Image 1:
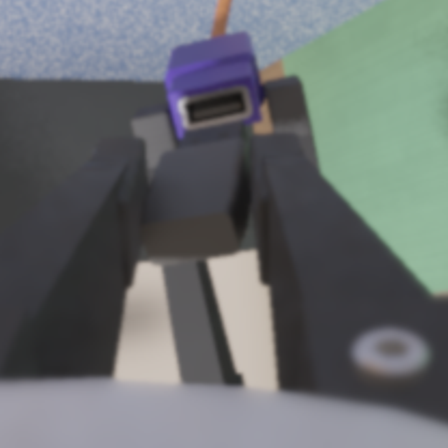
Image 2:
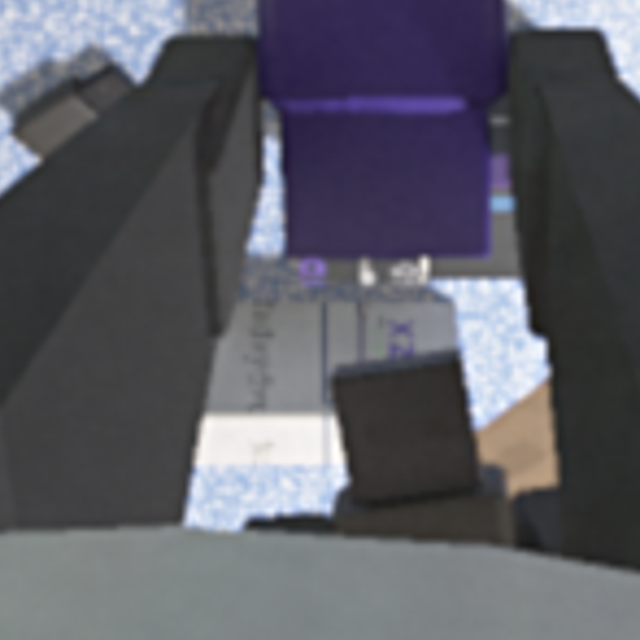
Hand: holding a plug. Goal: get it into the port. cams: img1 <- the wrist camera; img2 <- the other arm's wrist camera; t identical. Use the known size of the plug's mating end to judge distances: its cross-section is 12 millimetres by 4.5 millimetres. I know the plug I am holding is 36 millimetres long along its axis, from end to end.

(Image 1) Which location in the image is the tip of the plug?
(216, 134)

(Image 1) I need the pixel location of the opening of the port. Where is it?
(215, 107)

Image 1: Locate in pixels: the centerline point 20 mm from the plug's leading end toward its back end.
(202, 187)

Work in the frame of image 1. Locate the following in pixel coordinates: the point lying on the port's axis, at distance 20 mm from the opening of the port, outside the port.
(216, 140)

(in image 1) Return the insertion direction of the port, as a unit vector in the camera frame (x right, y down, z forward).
[0.03, -0.35, 0.94]

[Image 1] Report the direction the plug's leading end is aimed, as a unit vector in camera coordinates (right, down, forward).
[0.15, -0.47, 0.87]

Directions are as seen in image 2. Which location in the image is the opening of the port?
(388, 242)

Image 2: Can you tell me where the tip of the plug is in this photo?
(395, 362)

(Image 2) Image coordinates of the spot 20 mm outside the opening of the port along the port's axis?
(393, 449)

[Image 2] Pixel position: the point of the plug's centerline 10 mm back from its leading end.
(413, 467)

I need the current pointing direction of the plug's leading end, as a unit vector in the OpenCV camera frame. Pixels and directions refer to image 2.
[-0.17, -0.98, -0.09]

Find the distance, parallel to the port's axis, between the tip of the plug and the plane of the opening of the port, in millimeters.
10.5 mm

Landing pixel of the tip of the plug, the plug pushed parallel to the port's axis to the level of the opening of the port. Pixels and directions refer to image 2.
(393, 250)

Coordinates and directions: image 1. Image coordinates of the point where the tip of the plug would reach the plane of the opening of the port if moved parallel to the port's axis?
(215, 118)

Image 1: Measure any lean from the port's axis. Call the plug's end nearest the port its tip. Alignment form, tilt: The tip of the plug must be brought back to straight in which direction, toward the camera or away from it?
The tip must be brought back 7.8° away from the camera.

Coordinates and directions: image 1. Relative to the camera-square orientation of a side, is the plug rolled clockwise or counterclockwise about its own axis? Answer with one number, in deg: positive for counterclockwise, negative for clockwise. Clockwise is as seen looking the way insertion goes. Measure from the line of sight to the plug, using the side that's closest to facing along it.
+27.7

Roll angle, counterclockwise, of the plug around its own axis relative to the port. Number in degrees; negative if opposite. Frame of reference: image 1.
+1.4

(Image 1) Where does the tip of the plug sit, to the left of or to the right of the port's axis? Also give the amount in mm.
0.0 mm

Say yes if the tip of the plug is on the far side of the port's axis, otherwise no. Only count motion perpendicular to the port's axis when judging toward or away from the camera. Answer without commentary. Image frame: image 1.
yes

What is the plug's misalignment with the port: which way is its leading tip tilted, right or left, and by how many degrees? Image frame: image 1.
Right, 7.1 degrees

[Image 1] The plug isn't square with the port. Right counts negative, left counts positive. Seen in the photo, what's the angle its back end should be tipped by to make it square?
-7.1°

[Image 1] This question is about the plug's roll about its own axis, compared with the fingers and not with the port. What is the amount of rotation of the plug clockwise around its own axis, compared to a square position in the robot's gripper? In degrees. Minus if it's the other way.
-13.0

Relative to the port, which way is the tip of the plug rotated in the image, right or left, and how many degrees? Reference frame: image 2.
Left, 8.4 degrees

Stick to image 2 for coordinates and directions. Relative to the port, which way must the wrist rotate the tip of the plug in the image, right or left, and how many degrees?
Right, 8.4 degrees
